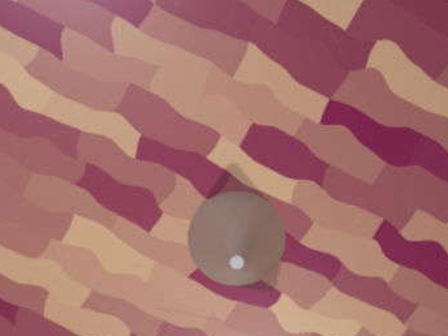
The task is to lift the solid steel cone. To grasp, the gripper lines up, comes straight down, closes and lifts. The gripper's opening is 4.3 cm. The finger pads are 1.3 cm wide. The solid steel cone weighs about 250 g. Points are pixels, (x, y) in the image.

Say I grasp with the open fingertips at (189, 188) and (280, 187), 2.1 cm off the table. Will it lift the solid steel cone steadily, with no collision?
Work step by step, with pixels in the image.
Way in: clear.
Between the pads: nothing. They close 1.1 cm to the side of it.
Answer: No.
